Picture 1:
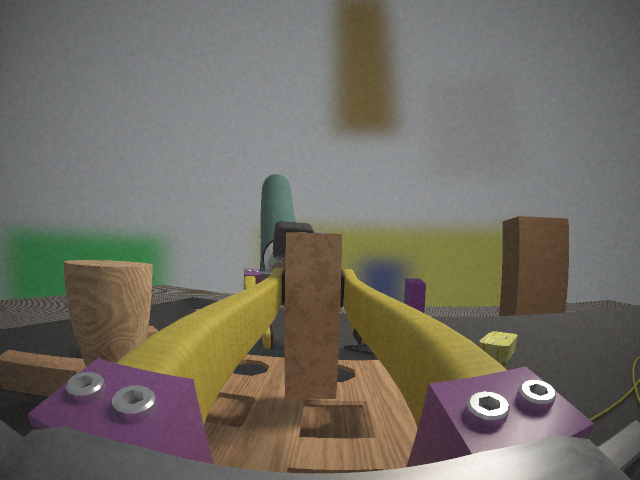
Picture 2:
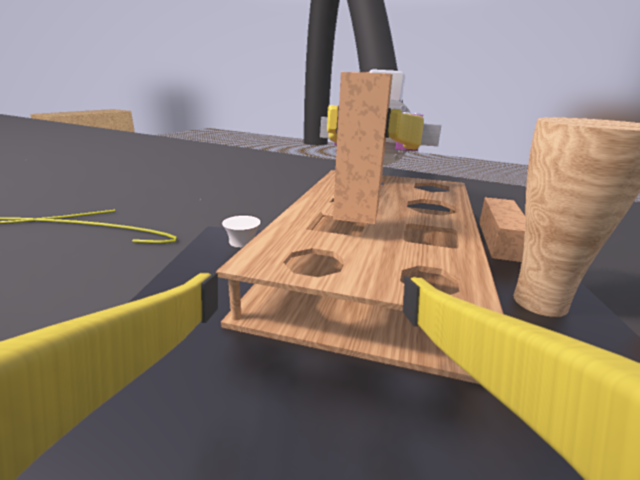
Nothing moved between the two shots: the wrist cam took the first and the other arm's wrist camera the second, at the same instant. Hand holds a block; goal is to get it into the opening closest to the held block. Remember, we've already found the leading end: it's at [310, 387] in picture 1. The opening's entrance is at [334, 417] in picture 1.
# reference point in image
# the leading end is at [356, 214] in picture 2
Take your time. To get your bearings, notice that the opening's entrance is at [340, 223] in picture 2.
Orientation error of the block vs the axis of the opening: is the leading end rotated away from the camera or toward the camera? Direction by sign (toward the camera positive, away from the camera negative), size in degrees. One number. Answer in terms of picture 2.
0
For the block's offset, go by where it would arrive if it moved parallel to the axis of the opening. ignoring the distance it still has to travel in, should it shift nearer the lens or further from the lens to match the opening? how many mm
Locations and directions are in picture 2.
further from the lens, 12.6 mm
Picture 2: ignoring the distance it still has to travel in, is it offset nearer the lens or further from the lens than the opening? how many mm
nearer the lens, 12.6 mm
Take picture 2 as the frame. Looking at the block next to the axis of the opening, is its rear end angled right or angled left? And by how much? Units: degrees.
0°
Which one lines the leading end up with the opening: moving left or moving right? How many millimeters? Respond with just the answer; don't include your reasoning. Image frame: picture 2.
9.3 mm left
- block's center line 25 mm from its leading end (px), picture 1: [311, 339]
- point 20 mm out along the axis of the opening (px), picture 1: [336, 380]
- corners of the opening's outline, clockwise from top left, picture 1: [304, 401], [362, 402], [370, 435], [298, 434]
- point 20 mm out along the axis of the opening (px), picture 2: [341, 191]
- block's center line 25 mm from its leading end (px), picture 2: [360, 171]
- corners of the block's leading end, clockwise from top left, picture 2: [340, 206], [378, 210], [374, 224], [332, 219]
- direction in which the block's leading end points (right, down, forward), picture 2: [-0.04, 0.92, 0.40]
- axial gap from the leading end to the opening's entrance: 10.6 mm
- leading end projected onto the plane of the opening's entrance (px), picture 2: [355, 232]
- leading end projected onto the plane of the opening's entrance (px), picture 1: [310, 405]
